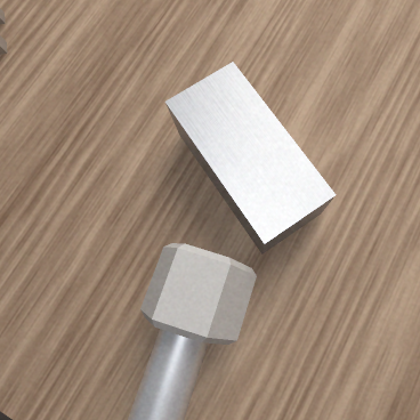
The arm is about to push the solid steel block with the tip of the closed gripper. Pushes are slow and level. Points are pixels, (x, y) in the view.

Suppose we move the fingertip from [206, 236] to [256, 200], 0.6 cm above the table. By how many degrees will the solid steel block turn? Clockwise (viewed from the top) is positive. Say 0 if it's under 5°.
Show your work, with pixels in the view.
In the view, it goes mostly right.
The center of mass is at [248, 161]. Projected to the push's height, it's at [248, 170].
The push's line passes below the center of mass.
Pushing right, below the center of mass, turns it counterclockwise.
Answer: -22
